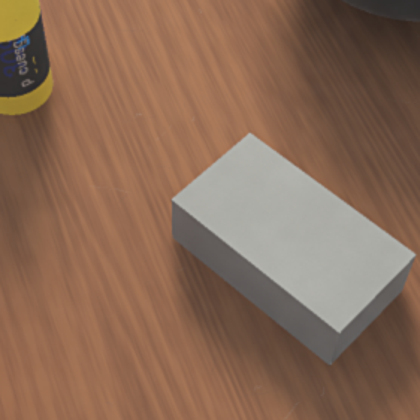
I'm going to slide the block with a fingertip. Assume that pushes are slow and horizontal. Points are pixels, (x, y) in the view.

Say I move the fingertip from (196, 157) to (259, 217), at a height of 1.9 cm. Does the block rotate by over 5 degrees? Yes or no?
No
